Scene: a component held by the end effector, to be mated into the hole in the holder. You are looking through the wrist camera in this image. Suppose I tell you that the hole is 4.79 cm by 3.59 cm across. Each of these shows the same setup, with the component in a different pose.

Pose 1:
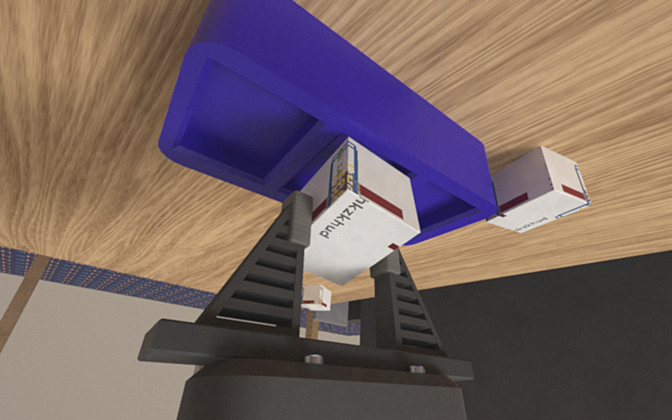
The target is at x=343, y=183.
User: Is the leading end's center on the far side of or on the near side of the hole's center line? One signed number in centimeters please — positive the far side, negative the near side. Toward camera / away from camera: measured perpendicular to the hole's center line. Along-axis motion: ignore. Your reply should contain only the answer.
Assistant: -1.0
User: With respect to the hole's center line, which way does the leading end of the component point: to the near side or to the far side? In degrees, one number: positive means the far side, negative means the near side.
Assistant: 17
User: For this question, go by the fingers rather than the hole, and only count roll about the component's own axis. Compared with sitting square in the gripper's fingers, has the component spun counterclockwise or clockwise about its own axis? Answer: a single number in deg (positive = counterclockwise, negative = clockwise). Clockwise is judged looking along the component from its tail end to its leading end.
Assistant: -1
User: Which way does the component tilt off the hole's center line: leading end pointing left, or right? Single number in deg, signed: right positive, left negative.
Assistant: -1
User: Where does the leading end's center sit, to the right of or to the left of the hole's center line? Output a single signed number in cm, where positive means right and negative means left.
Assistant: 0.1
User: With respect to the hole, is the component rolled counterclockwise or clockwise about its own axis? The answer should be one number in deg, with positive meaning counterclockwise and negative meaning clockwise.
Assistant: 0
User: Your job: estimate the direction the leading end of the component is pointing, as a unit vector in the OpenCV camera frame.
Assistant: [0.02, -0.71, 0.71]

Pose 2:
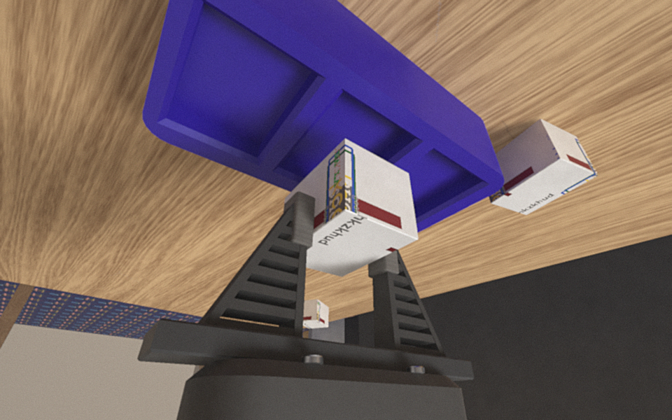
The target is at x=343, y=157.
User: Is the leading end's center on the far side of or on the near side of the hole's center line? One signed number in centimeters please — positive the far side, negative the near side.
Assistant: 0.0
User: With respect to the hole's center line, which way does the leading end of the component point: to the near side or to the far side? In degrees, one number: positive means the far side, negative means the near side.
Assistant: 0
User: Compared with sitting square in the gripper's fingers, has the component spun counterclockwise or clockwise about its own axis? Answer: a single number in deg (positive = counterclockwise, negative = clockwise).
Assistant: 0
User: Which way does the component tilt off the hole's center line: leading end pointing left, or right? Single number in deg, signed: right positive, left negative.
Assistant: 0
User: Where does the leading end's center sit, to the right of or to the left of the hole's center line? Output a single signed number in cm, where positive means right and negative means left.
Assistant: 0.0
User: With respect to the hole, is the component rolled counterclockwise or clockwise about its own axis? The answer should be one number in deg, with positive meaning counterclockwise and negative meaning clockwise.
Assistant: 0
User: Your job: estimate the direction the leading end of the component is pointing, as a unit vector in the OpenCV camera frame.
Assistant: [0.00, -0.84, 0.54]

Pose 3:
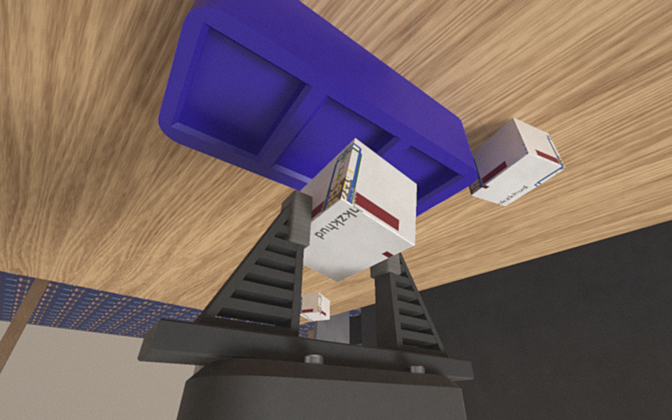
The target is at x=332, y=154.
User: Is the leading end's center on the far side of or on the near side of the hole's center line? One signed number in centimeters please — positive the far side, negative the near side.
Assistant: -1.0
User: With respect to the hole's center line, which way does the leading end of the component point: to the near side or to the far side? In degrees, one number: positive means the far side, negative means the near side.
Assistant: 7
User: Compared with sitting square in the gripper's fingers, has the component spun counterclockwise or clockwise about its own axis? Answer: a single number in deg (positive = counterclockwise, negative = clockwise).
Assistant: 0
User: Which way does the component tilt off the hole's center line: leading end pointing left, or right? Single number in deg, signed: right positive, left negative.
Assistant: 10
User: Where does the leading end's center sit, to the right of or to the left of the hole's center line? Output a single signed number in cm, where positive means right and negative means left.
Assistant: 0.8
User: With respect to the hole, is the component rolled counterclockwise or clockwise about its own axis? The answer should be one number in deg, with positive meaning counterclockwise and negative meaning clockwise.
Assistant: -1
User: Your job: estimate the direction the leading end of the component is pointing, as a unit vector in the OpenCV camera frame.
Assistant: [0.17, -0.76, 0.63]

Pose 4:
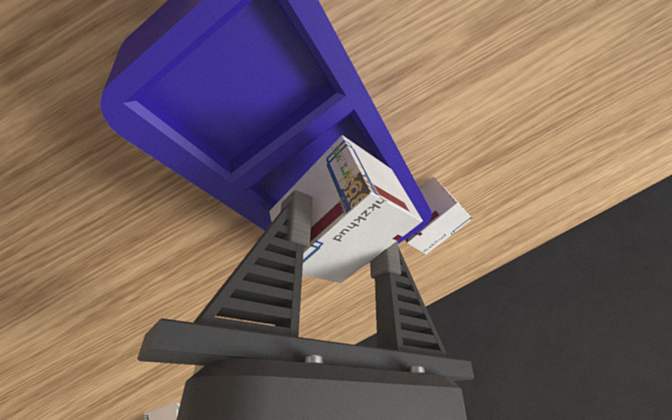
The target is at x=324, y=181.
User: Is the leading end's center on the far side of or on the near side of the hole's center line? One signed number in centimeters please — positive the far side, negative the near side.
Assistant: -0.3
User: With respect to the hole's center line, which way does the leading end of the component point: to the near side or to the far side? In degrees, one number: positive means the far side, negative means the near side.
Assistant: -3
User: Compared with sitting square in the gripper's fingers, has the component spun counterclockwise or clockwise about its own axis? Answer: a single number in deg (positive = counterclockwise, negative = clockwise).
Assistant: -9
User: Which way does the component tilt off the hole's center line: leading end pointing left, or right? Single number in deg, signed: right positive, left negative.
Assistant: 4
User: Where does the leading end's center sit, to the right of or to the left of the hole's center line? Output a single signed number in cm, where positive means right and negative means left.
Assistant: 0.1
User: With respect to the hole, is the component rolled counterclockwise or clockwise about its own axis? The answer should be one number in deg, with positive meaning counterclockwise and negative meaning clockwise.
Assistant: 16
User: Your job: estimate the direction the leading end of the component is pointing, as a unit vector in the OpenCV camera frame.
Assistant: [-0.30, -0.73, 0.61]

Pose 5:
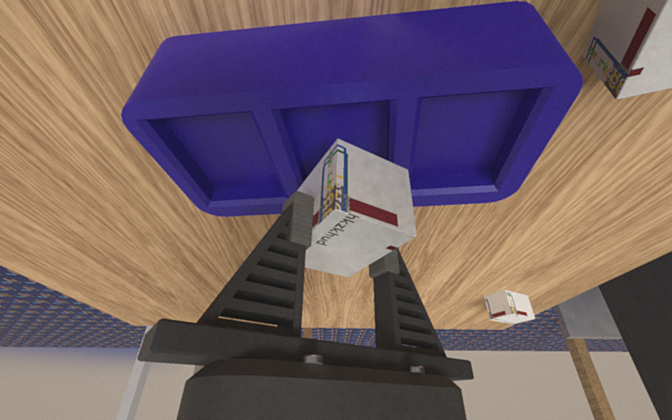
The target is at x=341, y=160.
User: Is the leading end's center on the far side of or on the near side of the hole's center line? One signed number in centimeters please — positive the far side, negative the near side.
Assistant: 0.7
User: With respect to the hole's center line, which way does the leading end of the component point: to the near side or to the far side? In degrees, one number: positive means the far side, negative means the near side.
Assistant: 0
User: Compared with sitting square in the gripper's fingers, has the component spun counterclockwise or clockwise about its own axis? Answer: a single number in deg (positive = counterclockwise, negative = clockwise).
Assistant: 6
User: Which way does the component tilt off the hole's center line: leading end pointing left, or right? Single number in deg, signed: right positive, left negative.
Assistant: 1
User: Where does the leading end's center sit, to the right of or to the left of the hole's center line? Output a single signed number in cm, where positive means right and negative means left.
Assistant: 0.1
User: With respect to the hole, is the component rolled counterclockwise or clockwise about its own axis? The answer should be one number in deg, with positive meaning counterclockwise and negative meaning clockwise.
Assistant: -36
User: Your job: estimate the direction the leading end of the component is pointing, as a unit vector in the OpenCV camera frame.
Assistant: [0.01, -0.84, 0.55]

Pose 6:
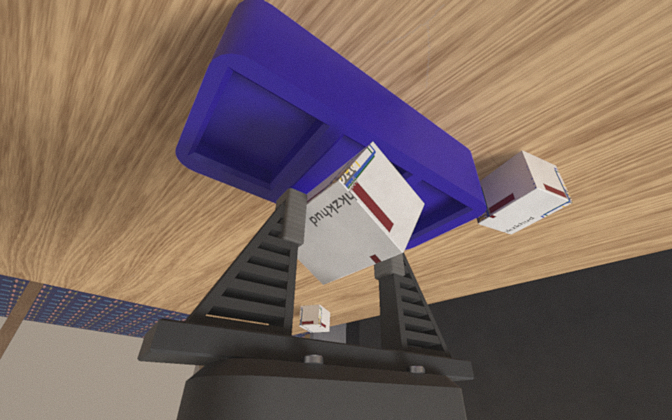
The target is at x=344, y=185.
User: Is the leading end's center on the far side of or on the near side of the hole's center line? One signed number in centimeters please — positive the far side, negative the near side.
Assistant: -1.7
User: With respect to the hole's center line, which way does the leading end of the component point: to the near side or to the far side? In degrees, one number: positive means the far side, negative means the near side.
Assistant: 19
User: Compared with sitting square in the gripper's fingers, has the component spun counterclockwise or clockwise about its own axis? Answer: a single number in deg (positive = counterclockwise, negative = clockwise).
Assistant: -3
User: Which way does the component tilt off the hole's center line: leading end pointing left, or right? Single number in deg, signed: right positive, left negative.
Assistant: 23
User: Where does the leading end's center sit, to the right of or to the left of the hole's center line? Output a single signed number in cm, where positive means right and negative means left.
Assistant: 0.7
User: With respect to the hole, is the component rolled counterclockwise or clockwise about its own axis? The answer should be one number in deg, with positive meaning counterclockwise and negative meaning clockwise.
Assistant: -3
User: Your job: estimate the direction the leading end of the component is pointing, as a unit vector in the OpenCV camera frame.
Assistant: [0.42, -0.55, 0.72]

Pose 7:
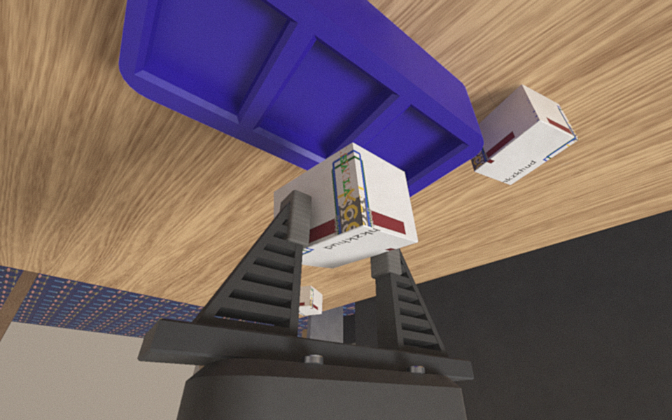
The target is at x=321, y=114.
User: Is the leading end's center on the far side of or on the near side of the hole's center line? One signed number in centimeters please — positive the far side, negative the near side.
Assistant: 0.6
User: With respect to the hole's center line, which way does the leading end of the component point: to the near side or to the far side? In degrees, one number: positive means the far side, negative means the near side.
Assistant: -10
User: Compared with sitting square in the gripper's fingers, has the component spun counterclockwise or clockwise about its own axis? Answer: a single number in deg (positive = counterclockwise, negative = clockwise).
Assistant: -10
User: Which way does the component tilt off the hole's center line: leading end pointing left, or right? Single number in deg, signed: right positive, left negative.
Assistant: -6
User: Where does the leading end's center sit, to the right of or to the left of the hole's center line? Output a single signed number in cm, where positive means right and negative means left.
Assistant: 0.7
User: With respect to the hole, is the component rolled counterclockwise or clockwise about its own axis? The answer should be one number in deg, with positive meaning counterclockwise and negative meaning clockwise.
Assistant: -10
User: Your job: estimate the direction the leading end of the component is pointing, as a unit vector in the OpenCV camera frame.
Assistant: [-0.10, -0.92, 0.38]

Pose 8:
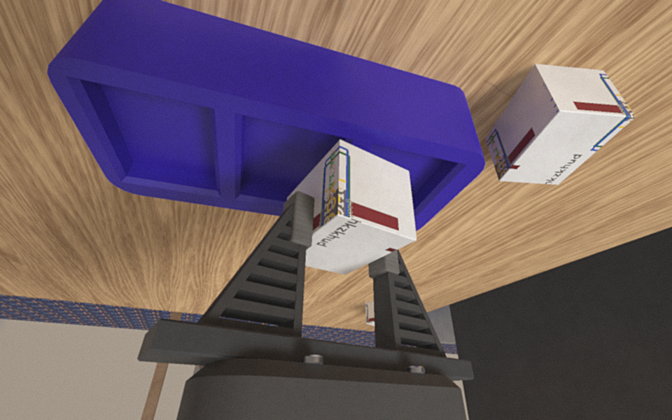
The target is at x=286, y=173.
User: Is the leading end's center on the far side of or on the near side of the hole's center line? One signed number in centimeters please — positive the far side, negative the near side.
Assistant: -0.4
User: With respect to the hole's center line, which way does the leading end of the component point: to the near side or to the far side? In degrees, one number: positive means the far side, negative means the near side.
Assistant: -2
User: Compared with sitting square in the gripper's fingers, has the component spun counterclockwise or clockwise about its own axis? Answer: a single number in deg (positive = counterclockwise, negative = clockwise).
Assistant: 4
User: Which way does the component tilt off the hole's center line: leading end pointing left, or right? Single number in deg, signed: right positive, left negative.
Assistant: 0
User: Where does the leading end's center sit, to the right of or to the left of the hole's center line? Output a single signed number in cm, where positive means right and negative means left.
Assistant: 2.3
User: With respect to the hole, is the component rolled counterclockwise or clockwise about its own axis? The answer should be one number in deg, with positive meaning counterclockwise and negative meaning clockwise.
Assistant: -16
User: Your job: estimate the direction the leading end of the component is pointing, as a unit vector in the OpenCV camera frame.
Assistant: [0.01, -0.87, 0.50]
